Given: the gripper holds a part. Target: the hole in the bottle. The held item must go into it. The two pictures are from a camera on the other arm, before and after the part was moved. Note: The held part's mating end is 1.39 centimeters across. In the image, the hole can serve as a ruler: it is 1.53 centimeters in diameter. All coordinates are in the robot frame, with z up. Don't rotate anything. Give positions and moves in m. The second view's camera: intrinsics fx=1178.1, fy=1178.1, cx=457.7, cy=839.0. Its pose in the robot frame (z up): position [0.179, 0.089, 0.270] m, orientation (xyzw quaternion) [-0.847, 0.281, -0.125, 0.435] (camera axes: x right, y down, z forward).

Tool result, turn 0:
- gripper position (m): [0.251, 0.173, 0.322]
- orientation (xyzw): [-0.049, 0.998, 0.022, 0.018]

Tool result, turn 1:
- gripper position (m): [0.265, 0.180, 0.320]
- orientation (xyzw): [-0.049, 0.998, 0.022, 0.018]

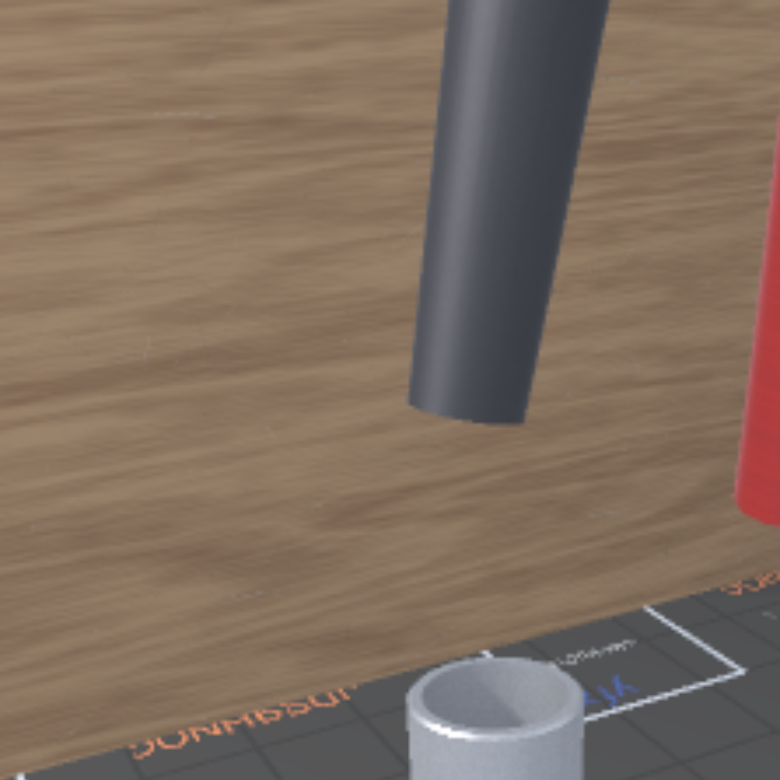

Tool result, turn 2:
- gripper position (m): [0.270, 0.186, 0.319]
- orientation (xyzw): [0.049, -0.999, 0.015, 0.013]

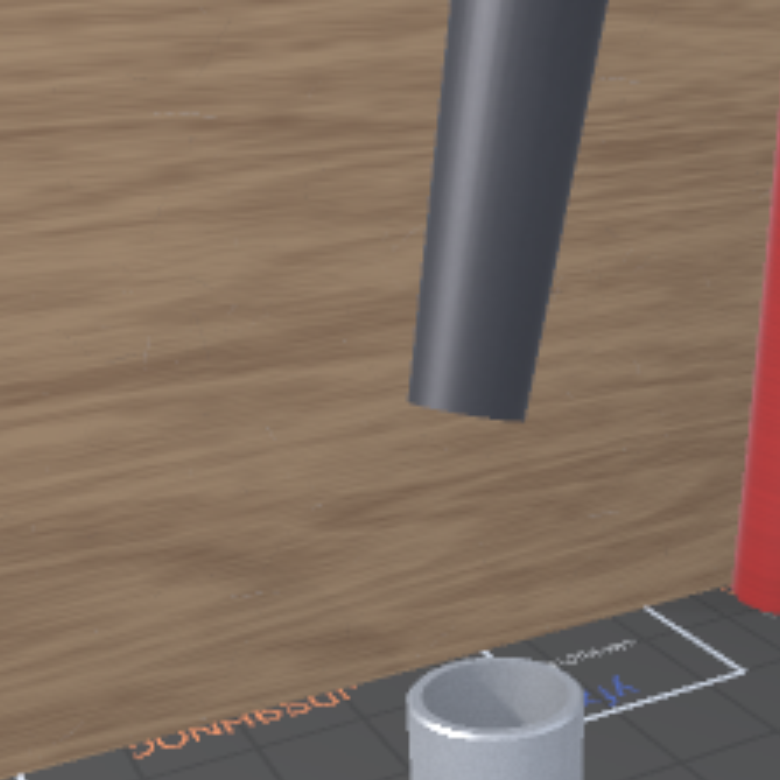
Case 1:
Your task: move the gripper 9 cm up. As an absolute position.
[0.270, 0.186, 0.409]

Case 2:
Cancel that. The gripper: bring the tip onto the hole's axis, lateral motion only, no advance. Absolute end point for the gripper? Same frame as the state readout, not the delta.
[0.270, 0.182, 0.319]

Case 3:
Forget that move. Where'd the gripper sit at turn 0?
[0.251, 0.173, 0.322]

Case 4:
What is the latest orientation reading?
[0.049, -0.999, 0.015, 0.013]
